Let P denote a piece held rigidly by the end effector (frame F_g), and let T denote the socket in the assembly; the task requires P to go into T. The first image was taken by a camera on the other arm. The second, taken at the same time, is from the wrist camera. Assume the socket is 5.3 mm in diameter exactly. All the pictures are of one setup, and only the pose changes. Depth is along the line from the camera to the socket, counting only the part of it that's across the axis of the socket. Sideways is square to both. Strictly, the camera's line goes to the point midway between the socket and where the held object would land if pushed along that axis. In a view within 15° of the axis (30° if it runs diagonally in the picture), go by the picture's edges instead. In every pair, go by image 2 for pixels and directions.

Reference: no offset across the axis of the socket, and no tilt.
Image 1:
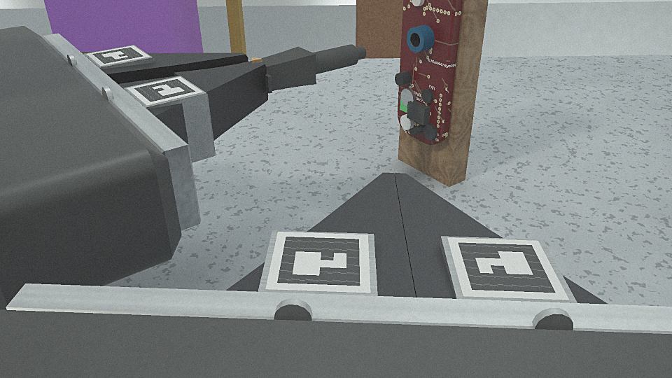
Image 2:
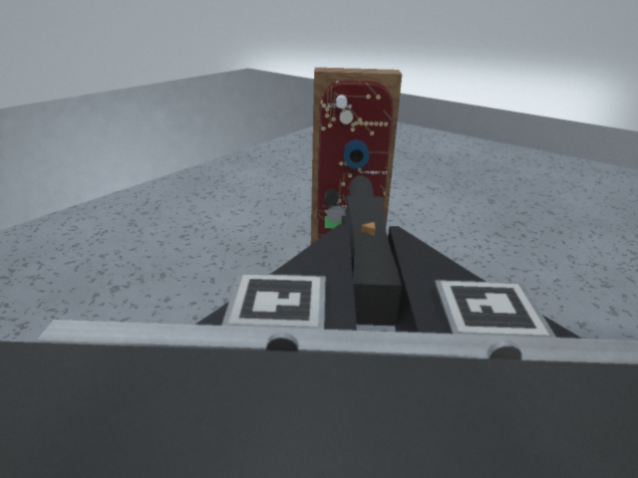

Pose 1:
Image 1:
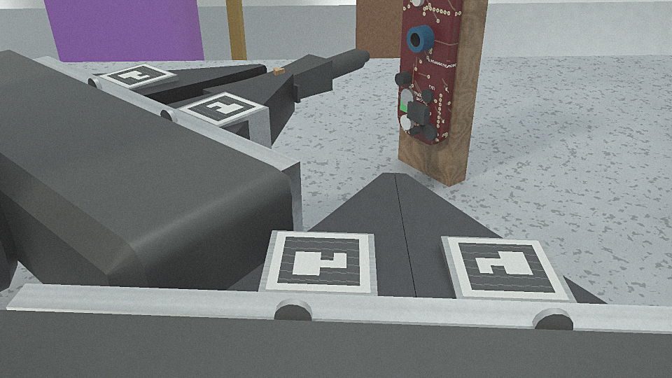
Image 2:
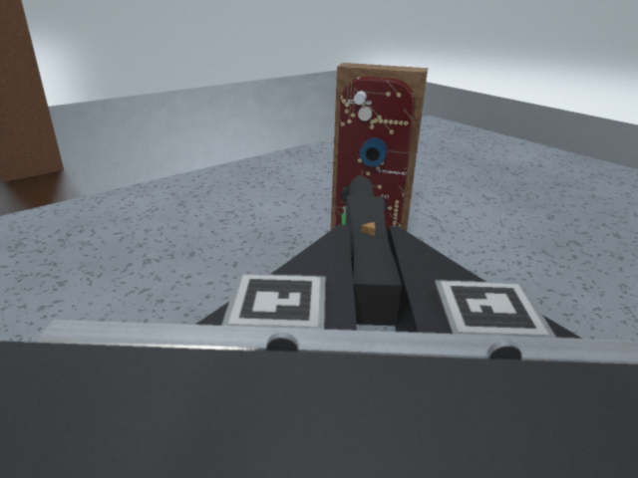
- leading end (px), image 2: (359, 181)

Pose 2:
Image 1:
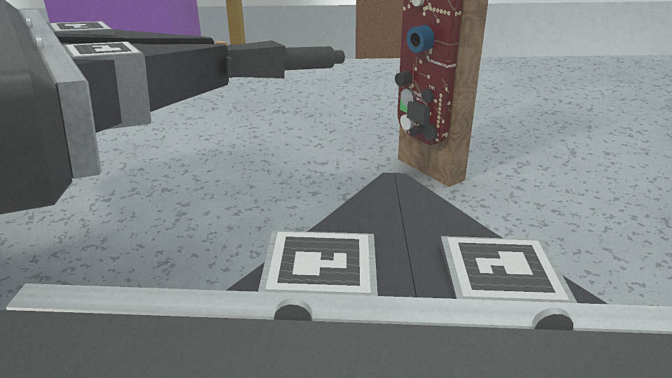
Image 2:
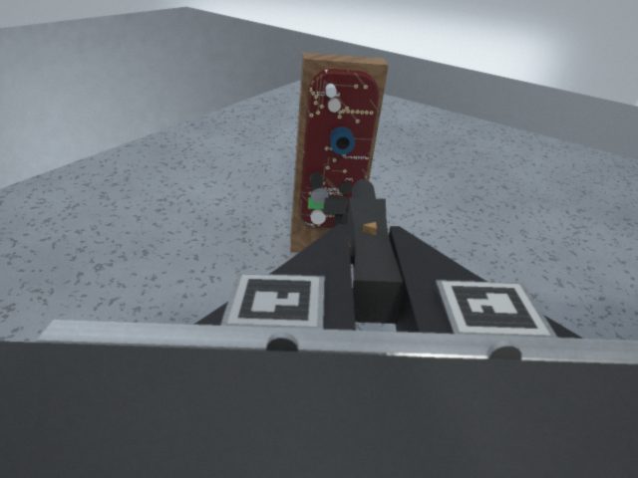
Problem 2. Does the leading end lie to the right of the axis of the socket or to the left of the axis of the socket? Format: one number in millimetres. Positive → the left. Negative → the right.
-2
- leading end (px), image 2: (362, 185)

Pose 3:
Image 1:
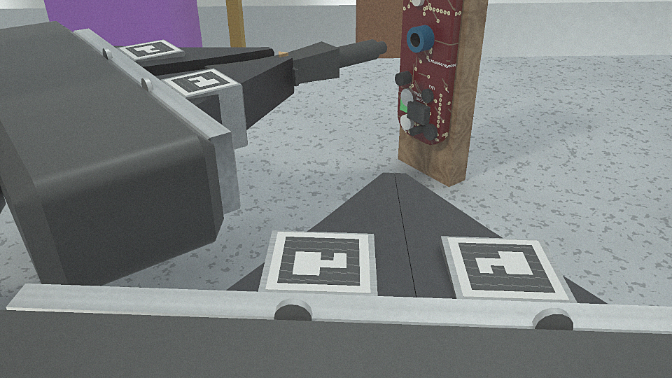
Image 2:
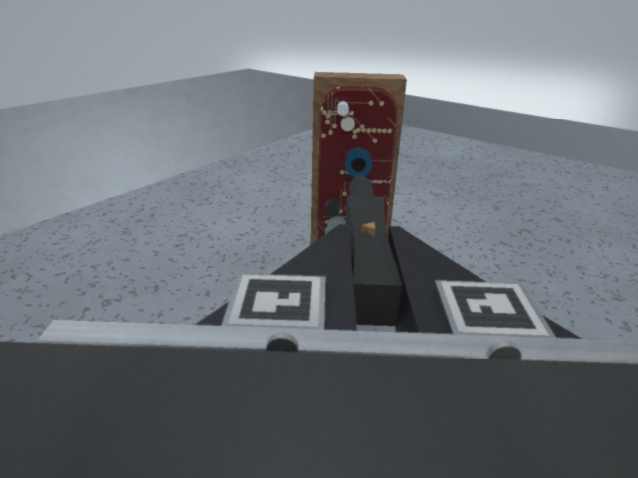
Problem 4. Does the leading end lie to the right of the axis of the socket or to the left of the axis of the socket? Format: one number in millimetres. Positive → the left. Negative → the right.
0
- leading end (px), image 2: (359, 181)

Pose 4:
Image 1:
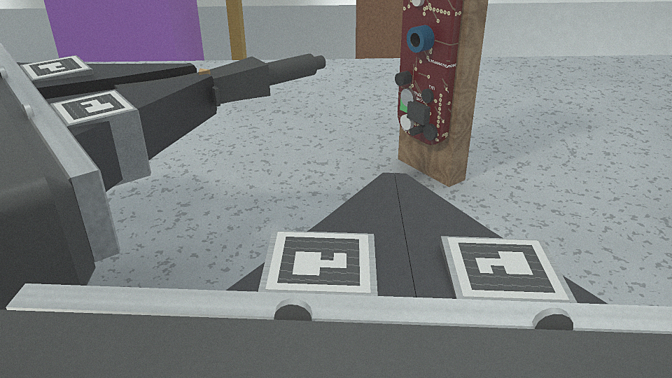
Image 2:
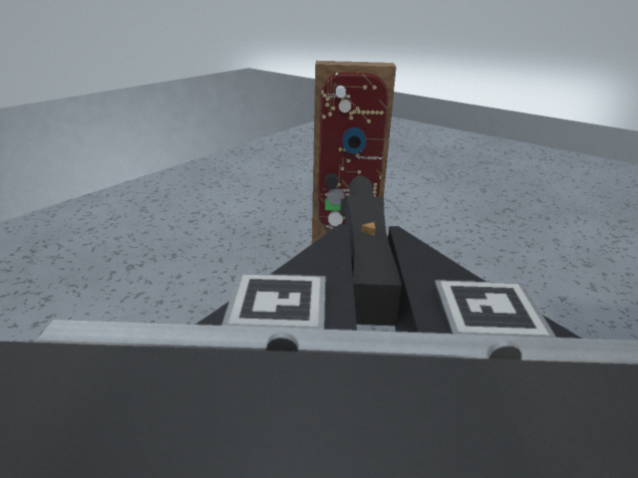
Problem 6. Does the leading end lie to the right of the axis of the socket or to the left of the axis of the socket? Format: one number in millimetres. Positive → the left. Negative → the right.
0
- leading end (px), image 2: (359, 181)

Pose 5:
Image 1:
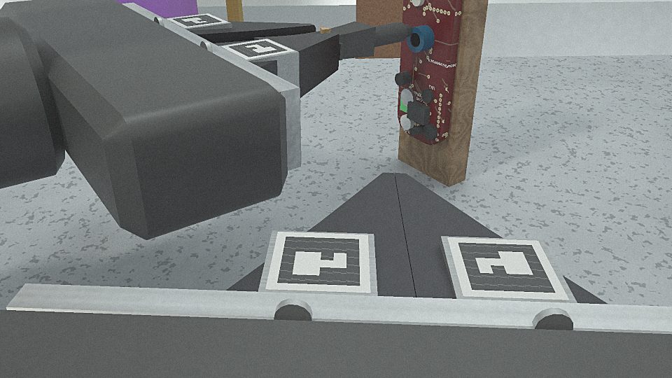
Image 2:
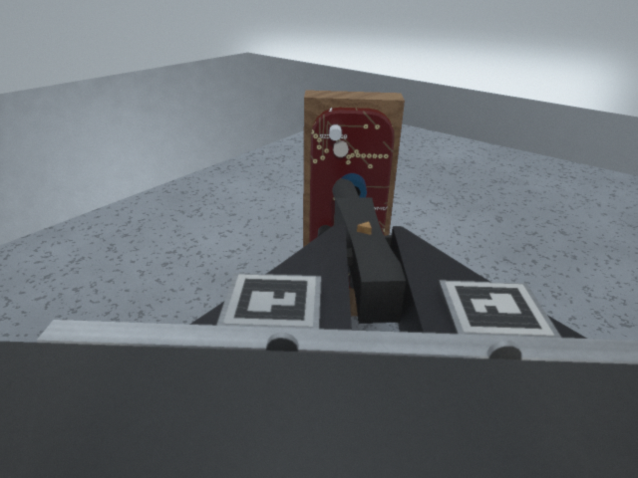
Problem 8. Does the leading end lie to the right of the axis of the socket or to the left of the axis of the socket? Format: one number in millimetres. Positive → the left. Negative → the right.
4
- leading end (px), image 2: (341, 184)
